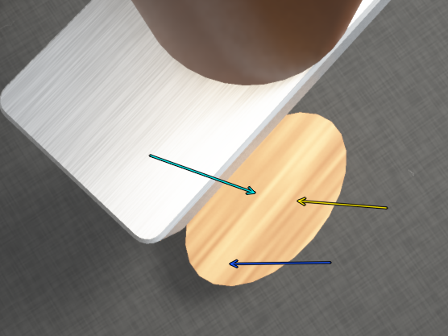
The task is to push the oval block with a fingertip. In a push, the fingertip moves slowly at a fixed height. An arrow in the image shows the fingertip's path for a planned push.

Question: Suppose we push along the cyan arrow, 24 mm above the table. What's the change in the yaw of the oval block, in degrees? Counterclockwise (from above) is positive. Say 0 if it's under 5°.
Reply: 0
